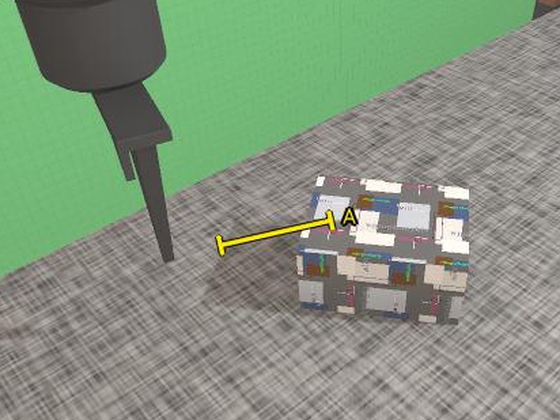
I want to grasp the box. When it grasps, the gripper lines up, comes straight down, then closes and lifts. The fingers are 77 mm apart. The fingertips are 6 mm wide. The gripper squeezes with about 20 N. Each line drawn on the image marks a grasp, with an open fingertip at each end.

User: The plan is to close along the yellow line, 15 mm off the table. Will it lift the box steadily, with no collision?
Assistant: No
